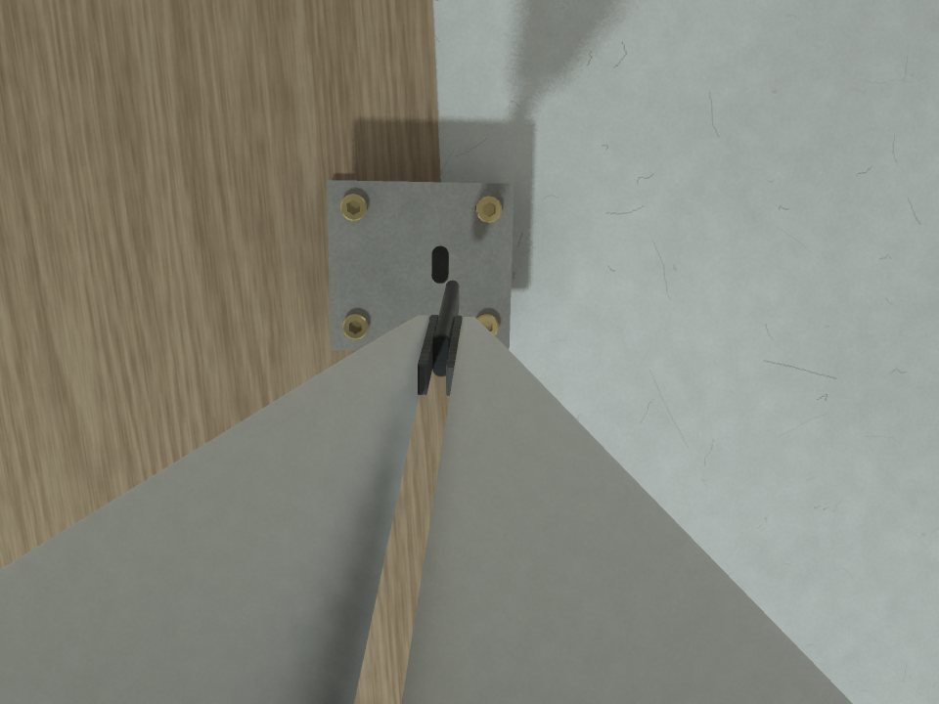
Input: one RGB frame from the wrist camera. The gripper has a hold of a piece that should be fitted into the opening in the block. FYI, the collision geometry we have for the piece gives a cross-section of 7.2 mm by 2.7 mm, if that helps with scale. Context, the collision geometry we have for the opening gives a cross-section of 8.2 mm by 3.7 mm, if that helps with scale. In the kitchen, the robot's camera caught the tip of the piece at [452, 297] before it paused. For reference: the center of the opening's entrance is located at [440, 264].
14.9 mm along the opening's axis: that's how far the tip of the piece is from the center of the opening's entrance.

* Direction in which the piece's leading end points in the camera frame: [0.02, -0.33, 0.94]
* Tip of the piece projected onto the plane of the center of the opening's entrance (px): [446, 287]
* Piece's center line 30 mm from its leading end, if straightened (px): [467, 325]
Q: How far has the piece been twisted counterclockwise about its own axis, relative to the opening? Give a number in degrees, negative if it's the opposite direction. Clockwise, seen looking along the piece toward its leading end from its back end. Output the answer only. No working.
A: 0.0
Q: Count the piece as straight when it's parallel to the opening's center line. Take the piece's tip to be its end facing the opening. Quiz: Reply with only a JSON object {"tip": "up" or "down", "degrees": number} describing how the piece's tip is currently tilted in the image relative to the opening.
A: {"tip": "up", "degrees": 6.7}
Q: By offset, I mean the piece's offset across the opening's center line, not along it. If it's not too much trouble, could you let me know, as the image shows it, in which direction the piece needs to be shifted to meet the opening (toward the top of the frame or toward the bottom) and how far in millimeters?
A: Toward the top of the frame, 4.9 mm
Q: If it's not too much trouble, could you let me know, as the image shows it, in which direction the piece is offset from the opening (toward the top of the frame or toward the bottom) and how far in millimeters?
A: Toward the bottom of the frame, 4.9 mm
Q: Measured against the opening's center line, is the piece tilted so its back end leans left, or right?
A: Left
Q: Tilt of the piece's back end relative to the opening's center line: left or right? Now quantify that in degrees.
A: Left, 7.6°
